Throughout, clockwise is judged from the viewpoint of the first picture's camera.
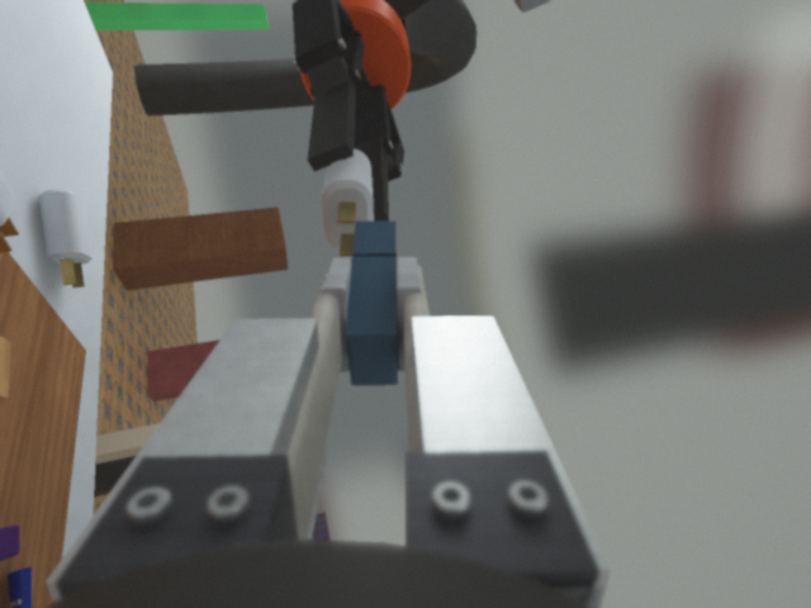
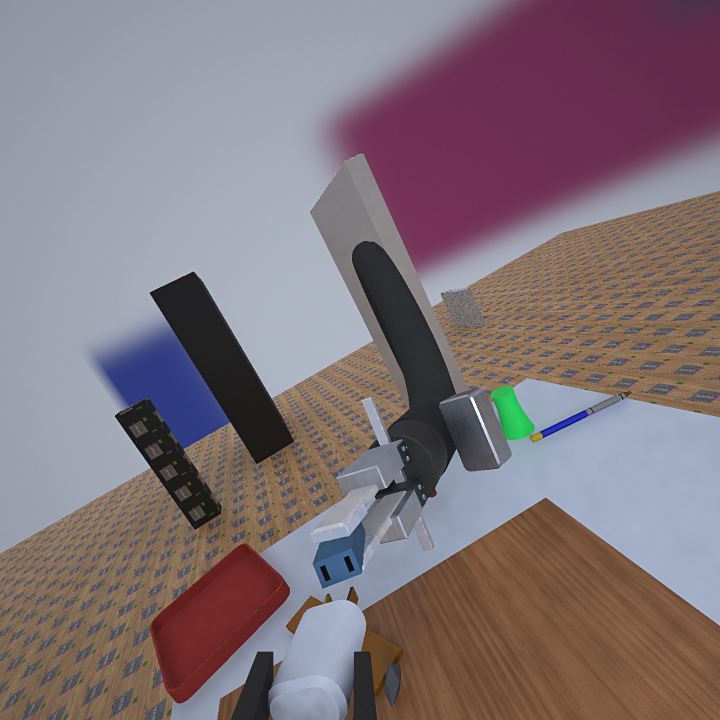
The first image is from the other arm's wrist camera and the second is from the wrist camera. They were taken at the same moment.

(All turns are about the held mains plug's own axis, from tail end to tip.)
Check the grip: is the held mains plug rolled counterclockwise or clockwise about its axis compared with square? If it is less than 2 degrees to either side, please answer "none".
clockwise
